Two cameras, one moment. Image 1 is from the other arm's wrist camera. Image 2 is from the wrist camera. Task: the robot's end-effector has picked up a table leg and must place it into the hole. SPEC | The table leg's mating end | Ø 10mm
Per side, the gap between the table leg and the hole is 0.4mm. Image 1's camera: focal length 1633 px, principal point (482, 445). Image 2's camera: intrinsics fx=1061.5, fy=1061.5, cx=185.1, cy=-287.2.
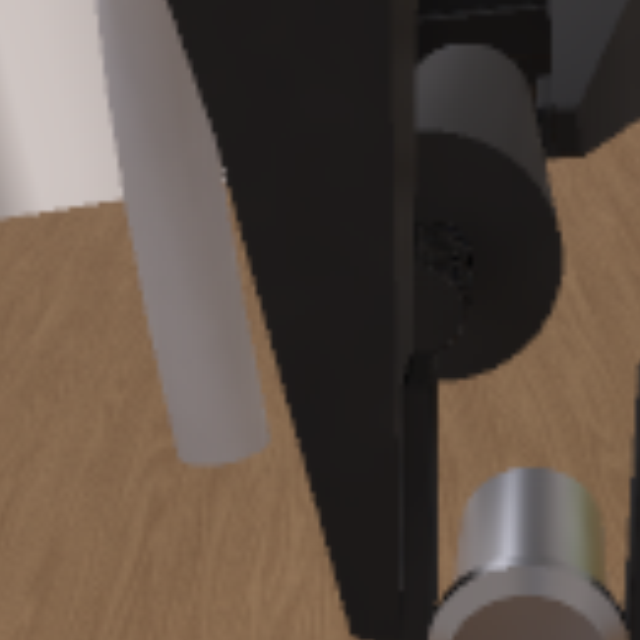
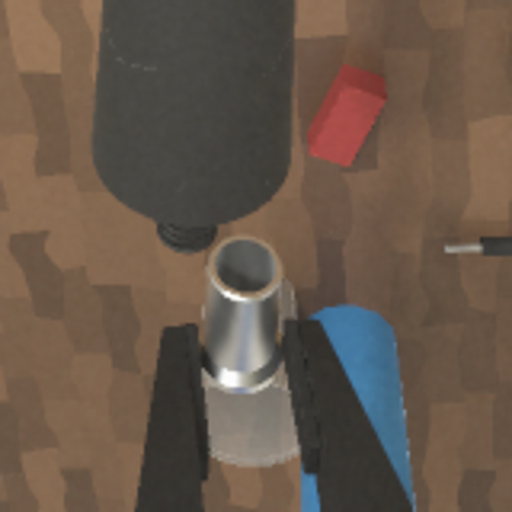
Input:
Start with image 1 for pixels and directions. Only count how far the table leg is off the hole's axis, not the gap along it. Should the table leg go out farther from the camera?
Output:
Yes

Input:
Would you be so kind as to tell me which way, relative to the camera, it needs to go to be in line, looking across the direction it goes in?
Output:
Away from the camera

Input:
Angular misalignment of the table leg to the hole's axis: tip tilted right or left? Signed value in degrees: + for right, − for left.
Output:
0

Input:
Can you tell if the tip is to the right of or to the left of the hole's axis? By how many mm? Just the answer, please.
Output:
left, 13.6 mm

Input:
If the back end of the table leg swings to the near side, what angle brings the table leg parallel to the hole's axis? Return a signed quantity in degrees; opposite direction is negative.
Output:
0

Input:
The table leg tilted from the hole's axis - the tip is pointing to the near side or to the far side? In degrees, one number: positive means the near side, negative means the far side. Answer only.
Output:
0
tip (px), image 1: (420, 312)
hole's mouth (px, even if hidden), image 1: (532, 530)
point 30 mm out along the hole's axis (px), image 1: (536, 407)
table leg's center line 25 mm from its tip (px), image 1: (436, 242)
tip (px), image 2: (187, 228)
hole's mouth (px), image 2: (245, 265)
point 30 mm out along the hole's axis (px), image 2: (256, 137)
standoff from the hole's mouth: 24.6 mm
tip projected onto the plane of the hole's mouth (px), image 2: (181, 335)
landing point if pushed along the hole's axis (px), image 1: (399, 402)

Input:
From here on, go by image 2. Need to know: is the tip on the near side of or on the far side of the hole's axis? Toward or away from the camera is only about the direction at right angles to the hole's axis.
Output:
near side

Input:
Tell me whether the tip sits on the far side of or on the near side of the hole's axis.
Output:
near side
